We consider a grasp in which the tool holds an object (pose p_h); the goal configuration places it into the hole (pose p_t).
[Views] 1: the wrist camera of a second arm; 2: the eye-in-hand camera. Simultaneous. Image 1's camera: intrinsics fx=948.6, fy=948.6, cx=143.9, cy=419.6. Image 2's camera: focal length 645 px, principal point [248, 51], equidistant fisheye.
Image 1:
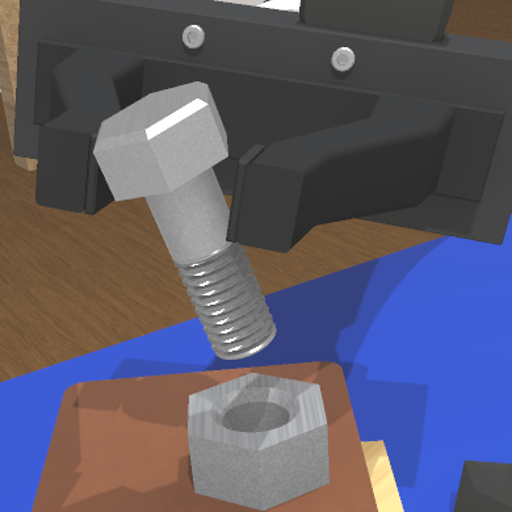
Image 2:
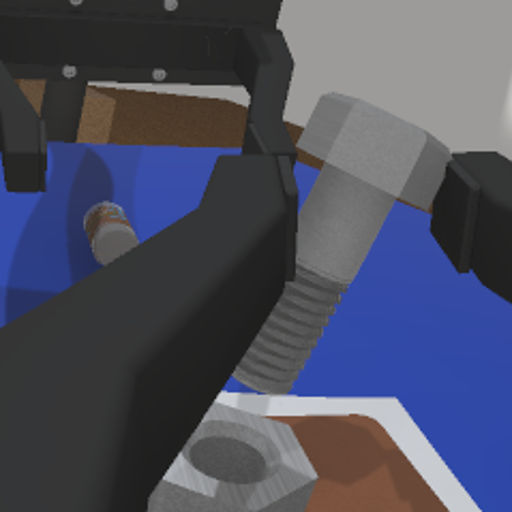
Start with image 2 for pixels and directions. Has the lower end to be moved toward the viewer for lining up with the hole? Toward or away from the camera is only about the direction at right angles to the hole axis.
yes
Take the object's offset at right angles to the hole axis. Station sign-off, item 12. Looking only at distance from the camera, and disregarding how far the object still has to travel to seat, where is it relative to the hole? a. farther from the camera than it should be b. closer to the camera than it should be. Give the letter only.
a
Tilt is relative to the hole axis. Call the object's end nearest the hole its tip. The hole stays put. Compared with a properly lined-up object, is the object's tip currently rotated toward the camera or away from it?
The tip is rotated 10° toward the camera.
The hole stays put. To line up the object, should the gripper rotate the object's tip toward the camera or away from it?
Rotate the tip 10° away from the camera.
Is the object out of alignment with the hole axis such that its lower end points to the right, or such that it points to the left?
left
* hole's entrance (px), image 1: [255, 408]
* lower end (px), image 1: [245, 341]
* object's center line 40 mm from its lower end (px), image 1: [157, 132]
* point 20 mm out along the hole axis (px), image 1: [247, 309]
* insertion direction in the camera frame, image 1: [0.13, 0.86, 0.50]
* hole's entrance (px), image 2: [230, 450]
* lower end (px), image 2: [254, 375]
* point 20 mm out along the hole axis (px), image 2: [260, 348]
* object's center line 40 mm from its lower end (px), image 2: [379, 142]
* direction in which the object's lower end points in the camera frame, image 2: [-0.45, 0.89, -0.09]
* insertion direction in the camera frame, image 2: [-0.23, 0.97, 0.05]
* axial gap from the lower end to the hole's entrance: 14.5 mm
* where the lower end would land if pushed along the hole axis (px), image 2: [233, 446]
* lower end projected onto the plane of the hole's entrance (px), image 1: [251, 412]
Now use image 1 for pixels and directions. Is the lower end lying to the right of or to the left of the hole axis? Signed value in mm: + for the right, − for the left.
-0.7
